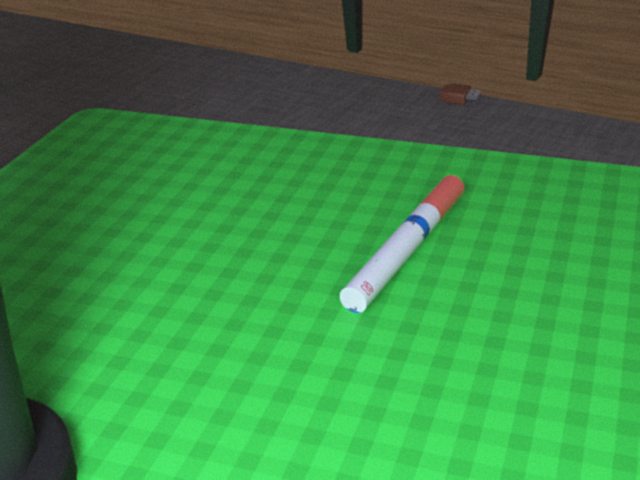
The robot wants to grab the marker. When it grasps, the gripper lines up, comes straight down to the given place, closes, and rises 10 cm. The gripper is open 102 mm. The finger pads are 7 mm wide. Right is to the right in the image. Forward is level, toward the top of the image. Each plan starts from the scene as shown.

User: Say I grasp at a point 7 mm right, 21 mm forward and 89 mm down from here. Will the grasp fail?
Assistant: Yes

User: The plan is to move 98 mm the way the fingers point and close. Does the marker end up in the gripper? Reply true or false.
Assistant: true

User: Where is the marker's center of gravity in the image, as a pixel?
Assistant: (407, 237)

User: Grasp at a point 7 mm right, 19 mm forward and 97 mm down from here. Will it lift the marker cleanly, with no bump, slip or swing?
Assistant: Yes

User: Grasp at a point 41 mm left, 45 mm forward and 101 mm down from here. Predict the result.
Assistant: A finger hits the marker on the way in.

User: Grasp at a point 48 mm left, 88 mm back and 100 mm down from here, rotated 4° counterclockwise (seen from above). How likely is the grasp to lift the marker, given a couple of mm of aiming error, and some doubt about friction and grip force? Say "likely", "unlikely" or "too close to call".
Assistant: likely
